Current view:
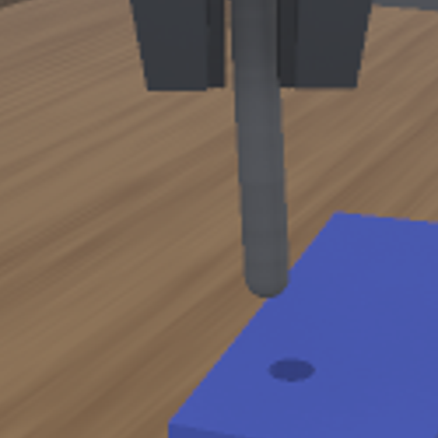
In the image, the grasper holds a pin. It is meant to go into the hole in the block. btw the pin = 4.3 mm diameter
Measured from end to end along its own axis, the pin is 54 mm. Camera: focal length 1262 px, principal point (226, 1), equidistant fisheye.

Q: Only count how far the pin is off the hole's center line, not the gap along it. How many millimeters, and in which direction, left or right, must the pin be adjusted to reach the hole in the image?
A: 2.3 mm, right
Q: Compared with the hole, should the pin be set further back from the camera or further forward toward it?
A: Further back
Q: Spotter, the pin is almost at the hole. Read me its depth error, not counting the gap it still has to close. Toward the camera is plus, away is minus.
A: +1.3 mm
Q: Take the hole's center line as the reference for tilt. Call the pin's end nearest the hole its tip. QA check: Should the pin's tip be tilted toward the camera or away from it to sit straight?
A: The tip should be tilted 5° away from the camera.
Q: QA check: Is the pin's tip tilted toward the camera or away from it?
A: The tip is tilted 5° toward the camera.
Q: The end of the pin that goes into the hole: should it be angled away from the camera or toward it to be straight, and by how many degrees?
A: Away from the camera, 5°
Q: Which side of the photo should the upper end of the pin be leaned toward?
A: The right.
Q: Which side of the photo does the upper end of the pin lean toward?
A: The left.
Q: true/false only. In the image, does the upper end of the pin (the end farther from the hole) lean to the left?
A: true
